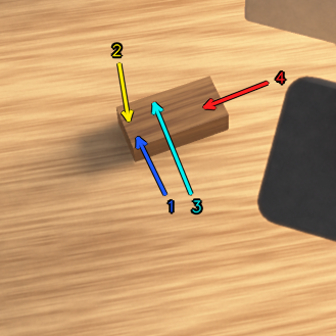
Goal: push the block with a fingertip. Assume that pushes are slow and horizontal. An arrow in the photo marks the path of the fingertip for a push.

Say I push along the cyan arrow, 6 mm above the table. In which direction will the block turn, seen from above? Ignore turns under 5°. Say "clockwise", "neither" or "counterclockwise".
clockwise

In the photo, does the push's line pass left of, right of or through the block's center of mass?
Left of it

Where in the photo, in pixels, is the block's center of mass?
[172, 118]

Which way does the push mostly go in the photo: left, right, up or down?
up
